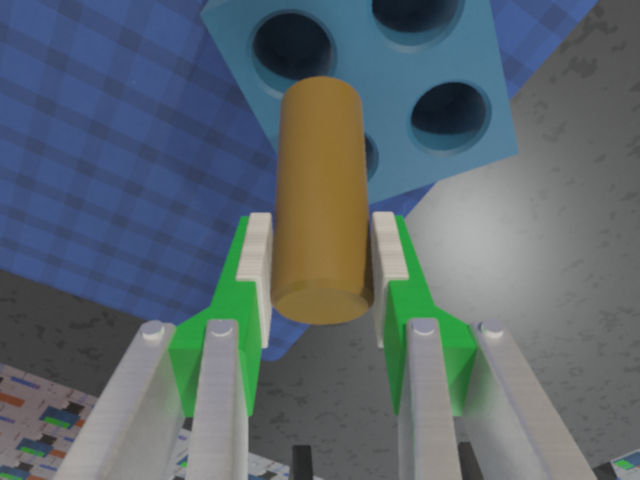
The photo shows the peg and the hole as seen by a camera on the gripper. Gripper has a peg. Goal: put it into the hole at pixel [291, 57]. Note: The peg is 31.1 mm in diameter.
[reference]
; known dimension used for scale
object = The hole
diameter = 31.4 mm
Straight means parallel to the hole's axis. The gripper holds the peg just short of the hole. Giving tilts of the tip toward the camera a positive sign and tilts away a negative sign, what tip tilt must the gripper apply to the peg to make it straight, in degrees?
-19.2°

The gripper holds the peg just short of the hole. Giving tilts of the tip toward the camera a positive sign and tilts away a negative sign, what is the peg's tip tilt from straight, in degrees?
+19.2°

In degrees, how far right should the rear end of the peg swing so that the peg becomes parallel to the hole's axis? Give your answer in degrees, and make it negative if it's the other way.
-1.4

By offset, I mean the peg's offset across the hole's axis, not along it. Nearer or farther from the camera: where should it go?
nearer

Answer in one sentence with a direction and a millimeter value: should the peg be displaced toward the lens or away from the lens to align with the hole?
It should be displaced 13 mm toward the lens.
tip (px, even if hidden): x=321, y=105
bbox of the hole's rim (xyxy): [250, 14, 332, 96]
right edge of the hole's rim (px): x=332, y=60
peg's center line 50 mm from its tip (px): x=321, y=214
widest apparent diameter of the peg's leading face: 71 px
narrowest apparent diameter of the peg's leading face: 53 px
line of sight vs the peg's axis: 44.0 degrees
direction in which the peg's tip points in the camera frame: [0.00, -0.86, 0.51]
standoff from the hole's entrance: 13 mm
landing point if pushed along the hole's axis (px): x=321, y=91
